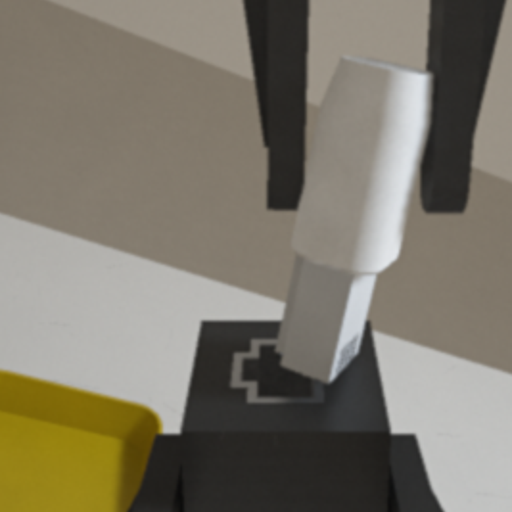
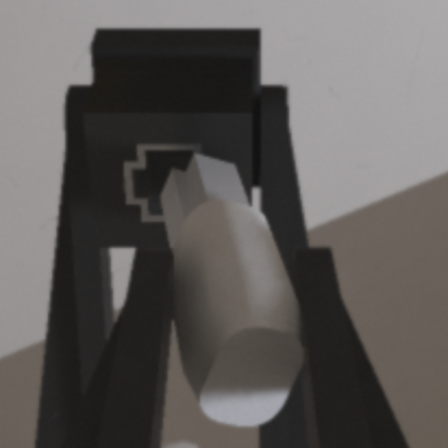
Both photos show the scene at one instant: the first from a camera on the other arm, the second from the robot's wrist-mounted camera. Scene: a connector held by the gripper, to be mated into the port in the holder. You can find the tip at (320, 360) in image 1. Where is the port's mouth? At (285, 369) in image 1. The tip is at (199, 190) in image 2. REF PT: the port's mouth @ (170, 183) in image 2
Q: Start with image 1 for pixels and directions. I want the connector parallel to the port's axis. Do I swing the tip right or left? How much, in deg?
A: 11° right
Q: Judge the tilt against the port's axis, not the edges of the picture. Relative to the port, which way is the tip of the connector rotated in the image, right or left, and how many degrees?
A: Left, 11 degrees
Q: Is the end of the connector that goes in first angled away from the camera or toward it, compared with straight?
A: toward
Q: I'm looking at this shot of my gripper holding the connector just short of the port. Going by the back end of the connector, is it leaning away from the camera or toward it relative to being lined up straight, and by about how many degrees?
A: Away from the camera, 8°
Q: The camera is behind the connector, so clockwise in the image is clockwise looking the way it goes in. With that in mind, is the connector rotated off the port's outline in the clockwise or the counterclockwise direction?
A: It's rotated off in the clockwise direction.
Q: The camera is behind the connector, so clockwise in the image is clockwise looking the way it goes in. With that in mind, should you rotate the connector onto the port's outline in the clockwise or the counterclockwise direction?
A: Rotate it in the counterclockwise direction.
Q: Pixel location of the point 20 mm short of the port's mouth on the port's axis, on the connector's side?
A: (285, 231)
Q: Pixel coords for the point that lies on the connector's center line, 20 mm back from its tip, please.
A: (353, 216)
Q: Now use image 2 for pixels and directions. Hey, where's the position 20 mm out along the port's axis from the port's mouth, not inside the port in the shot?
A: (159, 279)
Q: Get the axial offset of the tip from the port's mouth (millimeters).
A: 1.6
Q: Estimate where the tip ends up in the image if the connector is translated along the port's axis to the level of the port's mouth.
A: (200, 184)
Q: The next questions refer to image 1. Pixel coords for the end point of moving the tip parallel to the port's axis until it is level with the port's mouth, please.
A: (320, 370)
